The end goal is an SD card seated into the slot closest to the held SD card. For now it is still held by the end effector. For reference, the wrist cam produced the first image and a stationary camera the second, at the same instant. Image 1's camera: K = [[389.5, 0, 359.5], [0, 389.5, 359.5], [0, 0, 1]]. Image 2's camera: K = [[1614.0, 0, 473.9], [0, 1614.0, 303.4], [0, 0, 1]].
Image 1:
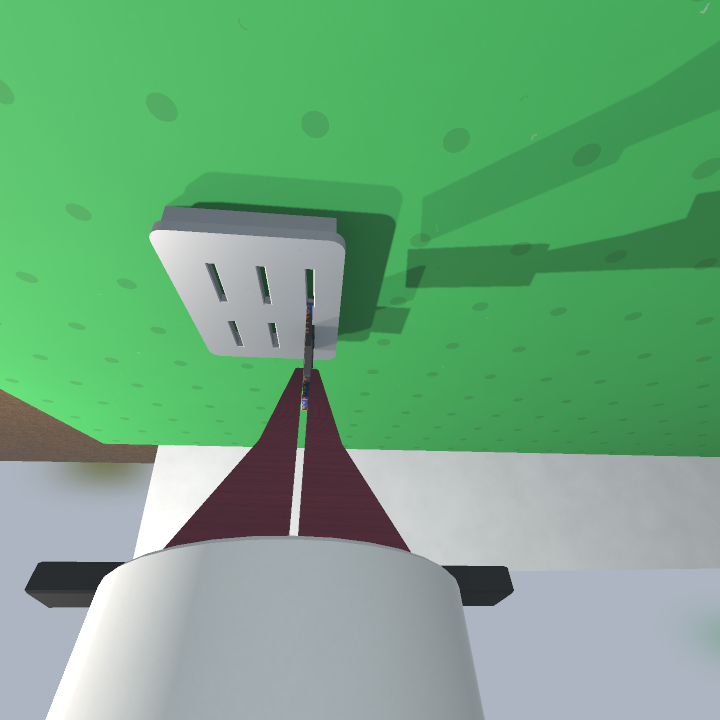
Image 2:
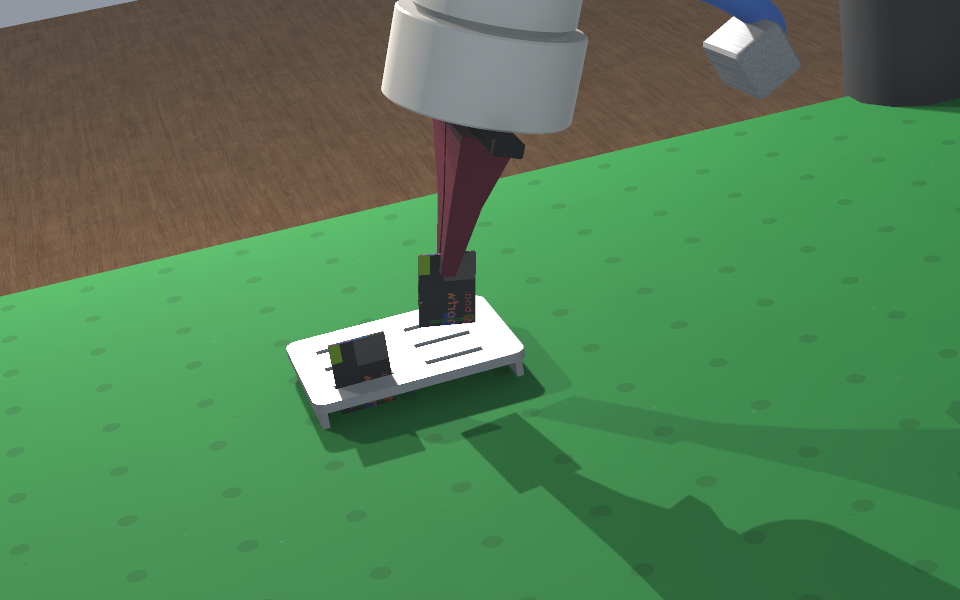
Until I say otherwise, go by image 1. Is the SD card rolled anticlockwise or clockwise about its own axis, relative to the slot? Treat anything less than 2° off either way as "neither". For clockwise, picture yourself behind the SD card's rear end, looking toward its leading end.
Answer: Clockwise

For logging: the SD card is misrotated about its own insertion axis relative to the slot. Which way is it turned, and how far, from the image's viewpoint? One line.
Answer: clockwise 3 degrees

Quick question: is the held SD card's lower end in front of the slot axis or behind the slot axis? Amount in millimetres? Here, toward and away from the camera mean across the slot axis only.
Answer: Behind, 1.1 mm

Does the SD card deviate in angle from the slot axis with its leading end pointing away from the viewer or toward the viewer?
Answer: Away

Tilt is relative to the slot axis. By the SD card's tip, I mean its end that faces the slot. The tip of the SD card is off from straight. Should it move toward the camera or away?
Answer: toward
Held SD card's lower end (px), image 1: (308, 323)
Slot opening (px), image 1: (310, 289)
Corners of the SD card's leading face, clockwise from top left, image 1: (307, 301), (312, 302), (309, 341), (304, 341)
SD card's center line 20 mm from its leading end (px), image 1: (306, 365)
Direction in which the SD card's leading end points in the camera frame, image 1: [-0.04, -0.82, 0.57]
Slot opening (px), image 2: (454, 355)
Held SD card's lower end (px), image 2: (446, 324)
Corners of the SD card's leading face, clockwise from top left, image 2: (418, 325), (474, 320), (475, 322), (419, 327)
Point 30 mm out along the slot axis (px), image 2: (444, 291)
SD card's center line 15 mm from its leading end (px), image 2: (446, 291)
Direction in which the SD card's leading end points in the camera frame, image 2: [-0.01, 0.92, 0.40]
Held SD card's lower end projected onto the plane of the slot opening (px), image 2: (452, 356)
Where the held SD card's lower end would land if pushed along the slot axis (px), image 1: (310, 291)

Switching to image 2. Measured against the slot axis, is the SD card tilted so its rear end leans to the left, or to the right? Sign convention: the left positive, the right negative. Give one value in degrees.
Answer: -9
